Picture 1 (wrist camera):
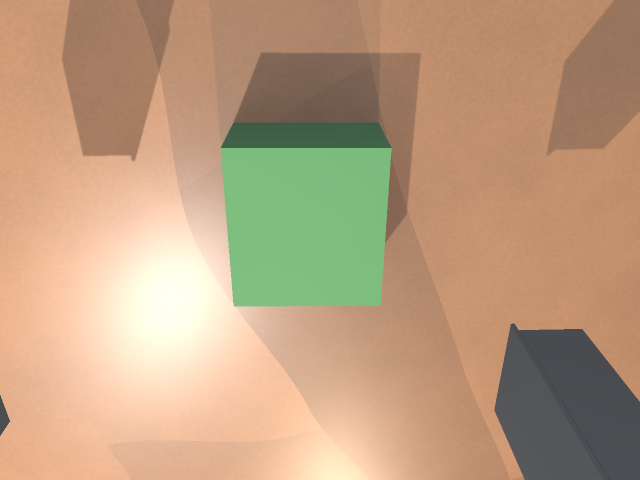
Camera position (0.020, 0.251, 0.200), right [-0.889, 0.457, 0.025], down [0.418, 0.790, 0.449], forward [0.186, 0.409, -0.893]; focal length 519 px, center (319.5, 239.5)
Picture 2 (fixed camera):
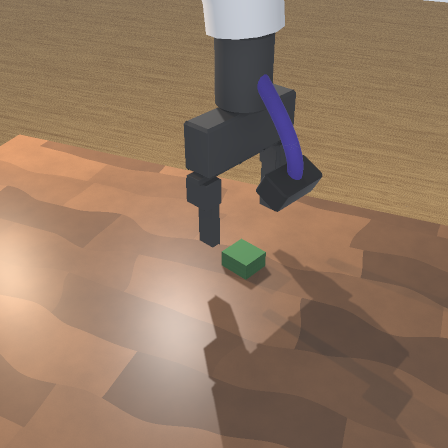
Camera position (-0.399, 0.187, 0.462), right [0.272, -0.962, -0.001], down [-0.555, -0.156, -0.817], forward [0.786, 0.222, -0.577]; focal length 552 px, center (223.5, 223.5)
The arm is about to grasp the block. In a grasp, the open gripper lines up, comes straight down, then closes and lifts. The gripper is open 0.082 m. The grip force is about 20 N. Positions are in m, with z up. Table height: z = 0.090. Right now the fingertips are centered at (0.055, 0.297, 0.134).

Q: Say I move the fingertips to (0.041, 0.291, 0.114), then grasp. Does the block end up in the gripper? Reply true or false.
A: false
